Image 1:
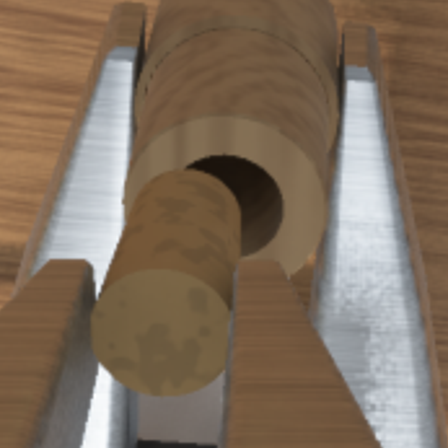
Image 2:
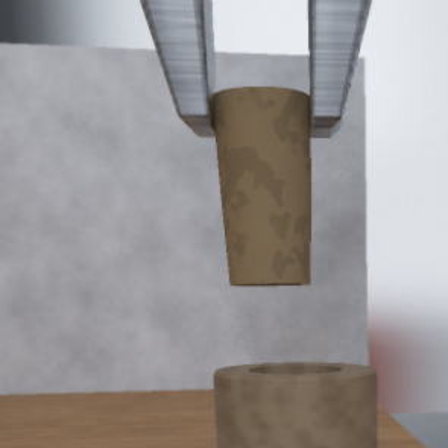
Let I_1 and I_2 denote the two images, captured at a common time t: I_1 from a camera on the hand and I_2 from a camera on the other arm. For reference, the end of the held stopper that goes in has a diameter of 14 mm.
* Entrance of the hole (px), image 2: (295, 369)
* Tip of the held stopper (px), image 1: (186, 219)
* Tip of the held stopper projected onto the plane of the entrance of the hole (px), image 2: (273, 366)
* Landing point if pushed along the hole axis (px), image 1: (194, 171)
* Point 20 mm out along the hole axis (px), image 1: (215, 288)
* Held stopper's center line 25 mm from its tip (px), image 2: (262, 114)
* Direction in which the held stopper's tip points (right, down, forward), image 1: [0.00, -0.45, 0.89]
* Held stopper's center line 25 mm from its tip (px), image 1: (164, 322)
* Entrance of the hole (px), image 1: (225, 208)
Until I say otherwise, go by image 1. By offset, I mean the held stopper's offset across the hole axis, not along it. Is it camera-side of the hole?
Yes.
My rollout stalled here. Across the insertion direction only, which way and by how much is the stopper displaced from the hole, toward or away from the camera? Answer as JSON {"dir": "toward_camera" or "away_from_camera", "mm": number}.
{"dir": "toward_camera", "mm": 4}
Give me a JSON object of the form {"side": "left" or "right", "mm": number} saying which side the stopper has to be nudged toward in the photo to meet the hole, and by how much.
{"side": "right", "mm": 4}
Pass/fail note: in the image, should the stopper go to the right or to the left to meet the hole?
To the right
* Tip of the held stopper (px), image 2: (270, 284)
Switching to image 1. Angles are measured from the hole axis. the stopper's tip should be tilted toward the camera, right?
yes
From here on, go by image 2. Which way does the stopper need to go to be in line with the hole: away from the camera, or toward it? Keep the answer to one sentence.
It needs to go toward the camera.
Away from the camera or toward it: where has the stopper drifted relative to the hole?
Away from it
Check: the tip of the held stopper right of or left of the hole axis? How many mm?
Left, 3 mm
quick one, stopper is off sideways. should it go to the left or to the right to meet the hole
to the right
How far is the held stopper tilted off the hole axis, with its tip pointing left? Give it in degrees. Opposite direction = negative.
-1
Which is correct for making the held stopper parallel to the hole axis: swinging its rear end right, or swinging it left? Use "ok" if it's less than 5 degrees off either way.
ok
